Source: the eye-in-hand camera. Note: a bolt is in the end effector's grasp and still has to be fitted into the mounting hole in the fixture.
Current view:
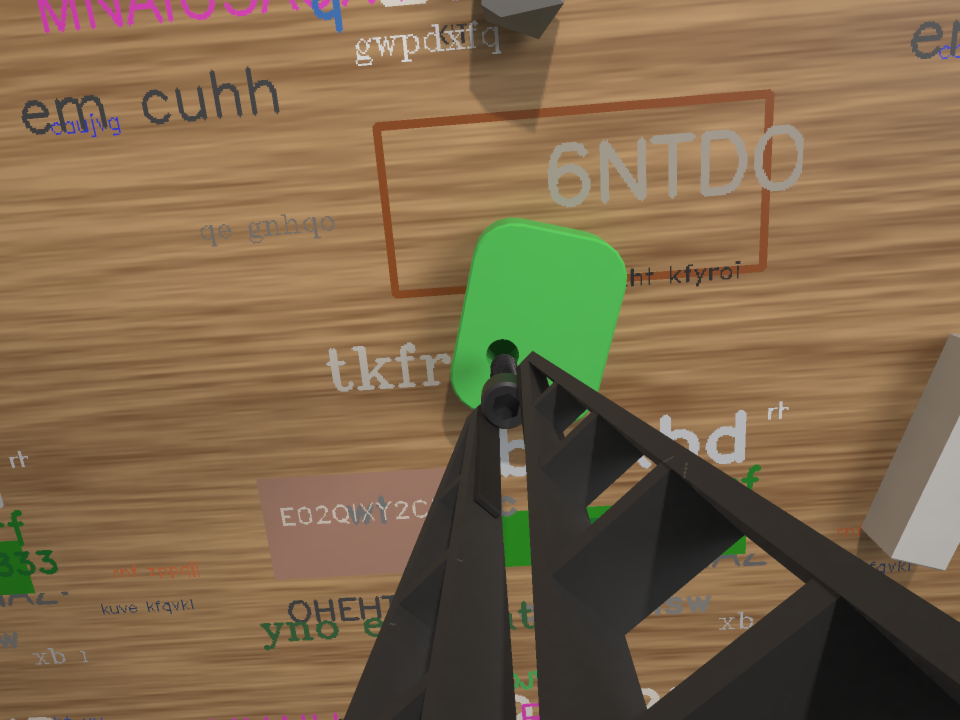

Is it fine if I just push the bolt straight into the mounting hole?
Yes. It's lined up and straight, so slide it straight in.

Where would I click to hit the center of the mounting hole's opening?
x=502, y=355

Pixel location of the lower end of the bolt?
x=503, y=366

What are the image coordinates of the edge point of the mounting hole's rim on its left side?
x=486, y=355

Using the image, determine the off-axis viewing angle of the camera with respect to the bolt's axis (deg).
18°

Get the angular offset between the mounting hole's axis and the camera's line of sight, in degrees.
16°

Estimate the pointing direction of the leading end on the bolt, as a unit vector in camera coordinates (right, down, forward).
[0.02, -0.29, 0.96]

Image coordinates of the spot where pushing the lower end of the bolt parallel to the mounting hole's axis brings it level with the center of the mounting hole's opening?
x=503, y=354
